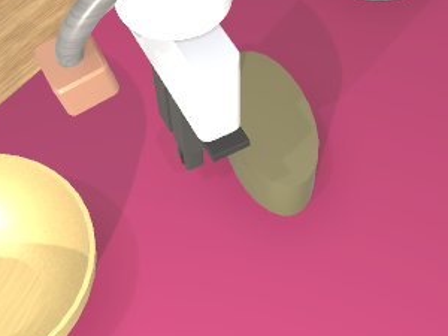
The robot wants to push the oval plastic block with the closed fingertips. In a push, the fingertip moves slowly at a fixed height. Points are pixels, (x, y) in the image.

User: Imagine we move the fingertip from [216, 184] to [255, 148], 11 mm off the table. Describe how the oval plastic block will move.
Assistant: It slides along with almost no turn.
